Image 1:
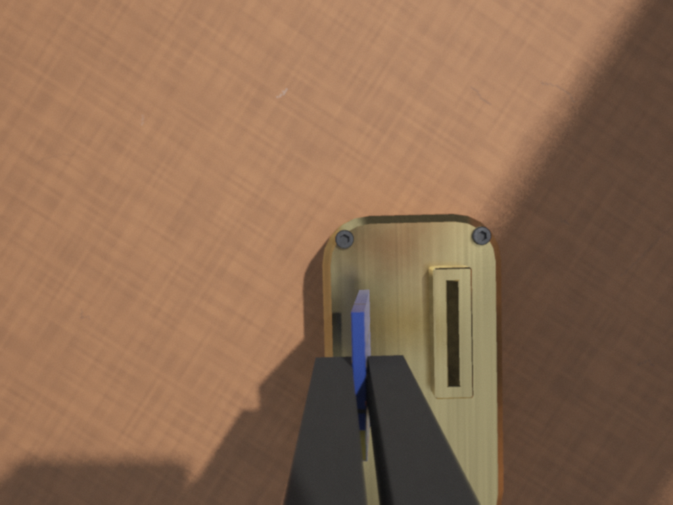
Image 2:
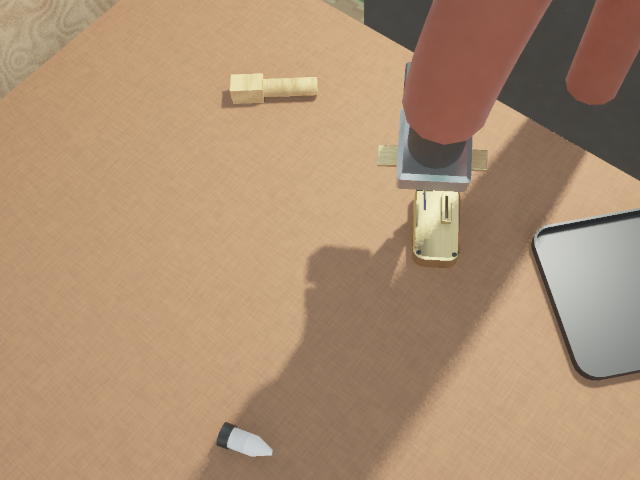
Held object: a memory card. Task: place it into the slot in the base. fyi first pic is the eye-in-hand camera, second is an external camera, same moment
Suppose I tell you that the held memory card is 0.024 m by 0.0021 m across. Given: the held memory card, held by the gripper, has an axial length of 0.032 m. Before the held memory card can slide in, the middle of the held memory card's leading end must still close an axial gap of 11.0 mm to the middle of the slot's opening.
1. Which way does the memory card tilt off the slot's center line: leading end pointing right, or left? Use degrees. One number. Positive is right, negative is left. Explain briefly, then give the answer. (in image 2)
Leading end at (425, 199)
10 mm back along its center line: (425, 194)
If it were straight, that would be at (426, 194)
The difference has a component of 1.0 px left
At about 1.08 px/mm, that's 1.0 / 1.08 = 0.9 mm
Its back end leans asin(0.9 / 10) = 5° that way, so its leading end points right
=> 5
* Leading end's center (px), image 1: (365, 345)
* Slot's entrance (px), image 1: (453, 333)
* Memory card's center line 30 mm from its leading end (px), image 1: (359, 384)
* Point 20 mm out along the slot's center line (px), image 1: (475, 352)
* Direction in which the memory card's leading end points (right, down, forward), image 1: [0.08, -0.05, 1.00]
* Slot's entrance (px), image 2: (446, 206)
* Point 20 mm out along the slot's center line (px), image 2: (449, 196)
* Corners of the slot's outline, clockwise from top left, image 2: (445, 195), (448, 195), (448, 218), (445, 218)
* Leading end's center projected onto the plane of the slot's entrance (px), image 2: (424, 205)
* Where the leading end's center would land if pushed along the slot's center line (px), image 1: (362, 335)
